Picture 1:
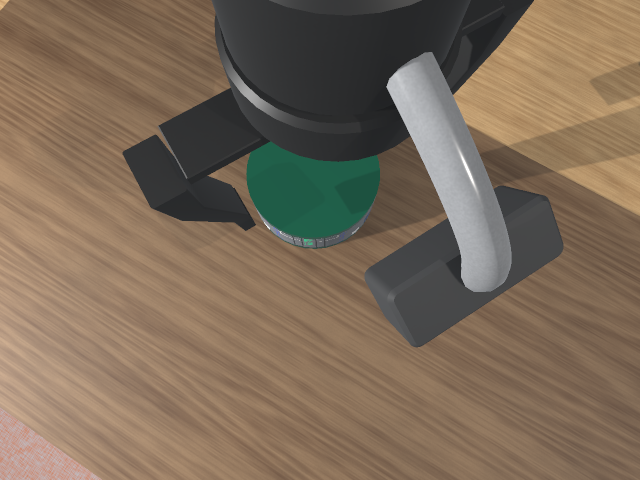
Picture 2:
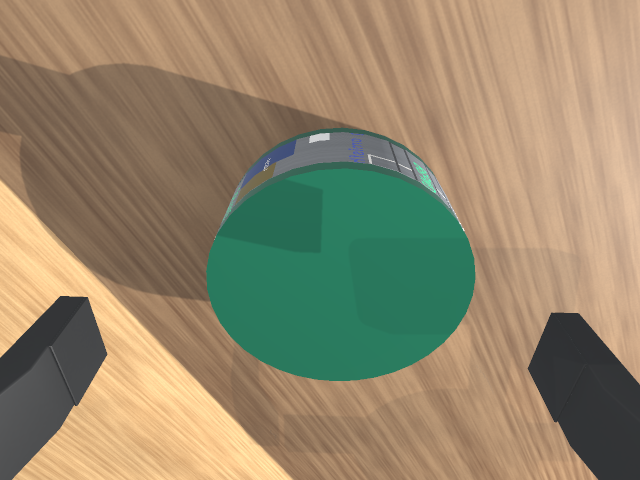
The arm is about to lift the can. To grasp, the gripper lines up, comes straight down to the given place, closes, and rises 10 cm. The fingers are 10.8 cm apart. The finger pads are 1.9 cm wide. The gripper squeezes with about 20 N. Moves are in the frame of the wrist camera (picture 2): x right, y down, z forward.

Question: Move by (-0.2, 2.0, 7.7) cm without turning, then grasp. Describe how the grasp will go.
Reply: A finger catches its edge, and pushes it aside.
